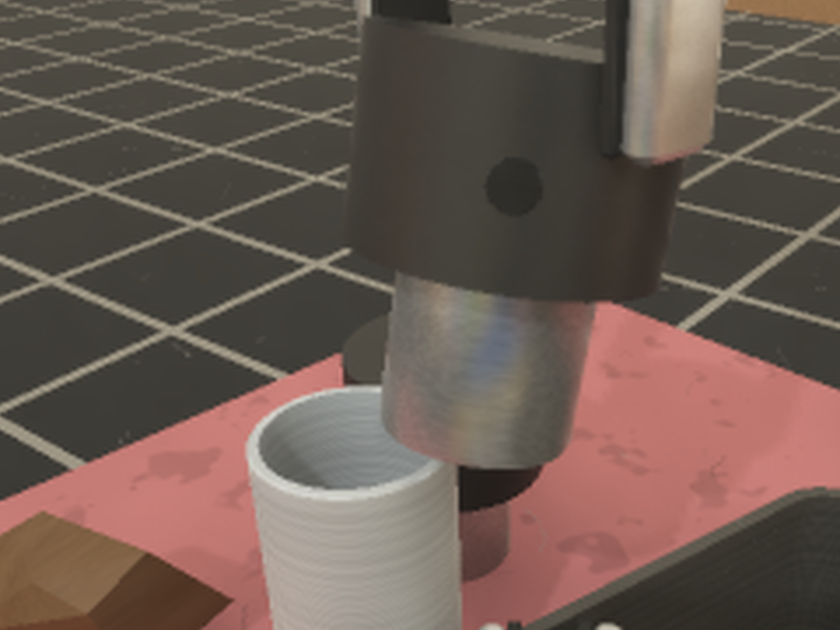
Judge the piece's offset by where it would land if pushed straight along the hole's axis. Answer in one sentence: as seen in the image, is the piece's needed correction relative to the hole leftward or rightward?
Its needed correction is leftward.
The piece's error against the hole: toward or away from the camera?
Toward
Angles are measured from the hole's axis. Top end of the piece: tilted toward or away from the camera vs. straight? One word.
away
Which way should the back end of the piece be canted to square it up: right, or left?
It should be canted left.
